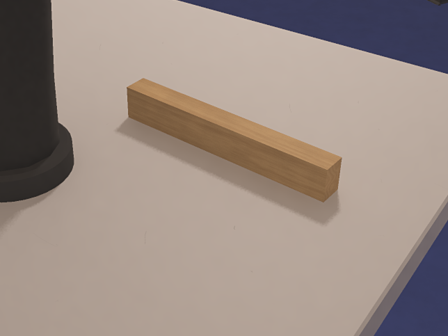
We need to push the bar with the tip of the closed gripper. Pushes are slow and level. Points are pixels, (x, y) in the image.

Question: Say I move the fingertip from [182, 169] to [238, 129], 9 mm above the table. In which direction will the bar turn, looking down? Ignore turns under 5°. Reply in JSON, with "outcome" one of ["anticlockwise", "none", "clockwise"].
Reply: {"outcome": "clockwise"}
